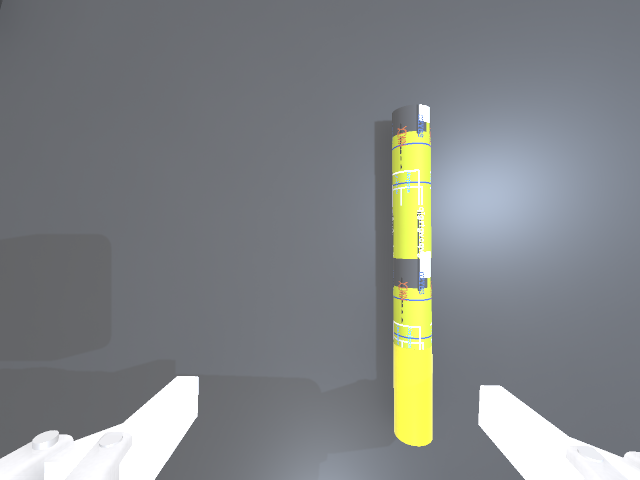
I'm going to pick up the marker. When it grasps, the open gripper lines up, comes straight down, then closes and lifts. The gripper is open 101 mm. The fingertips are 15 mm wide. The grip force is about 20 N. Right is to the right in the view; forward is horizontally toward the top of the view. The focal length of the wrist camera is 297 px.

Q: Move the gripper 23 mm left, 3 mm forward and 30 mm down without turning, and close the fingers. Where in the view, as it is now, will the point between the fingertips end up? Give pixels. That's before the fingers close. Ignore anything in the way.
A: (285, 356)

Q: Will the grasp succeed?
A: No.

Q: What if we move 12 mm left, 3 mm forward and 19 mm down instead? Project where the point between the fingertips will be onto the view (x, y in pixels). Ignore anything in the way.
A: (308, 369)

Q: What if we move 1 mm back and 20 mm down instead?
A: (335, 378)

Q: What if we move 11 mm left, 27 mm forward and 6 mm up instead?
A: (308, 331)

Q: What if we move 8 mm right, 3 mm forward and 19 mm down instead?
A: (354, 369)

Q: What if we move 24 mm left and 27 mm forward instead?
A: (271, 325)

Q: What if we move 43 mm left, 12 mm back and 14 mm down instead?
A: (230, 410)
